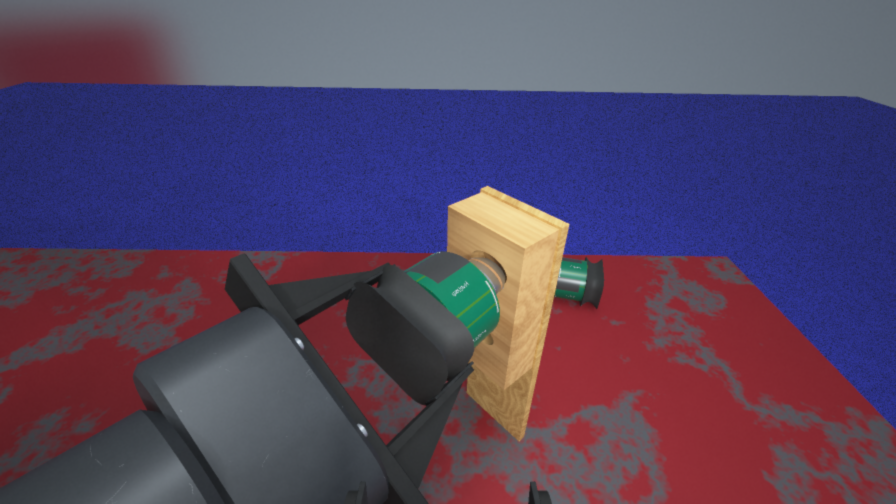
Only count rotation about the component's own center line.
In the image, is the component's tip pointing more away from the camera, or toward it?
away

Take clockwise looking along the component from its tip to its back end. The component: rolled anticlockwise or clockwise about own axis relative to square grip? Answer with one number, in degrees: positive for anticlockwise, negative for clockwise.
-15

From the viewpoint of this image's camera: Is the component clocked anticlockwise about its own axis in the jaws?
yes

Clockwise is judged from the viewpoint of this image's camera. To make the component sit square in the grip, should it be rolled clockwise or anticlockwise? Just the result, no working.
clockwise
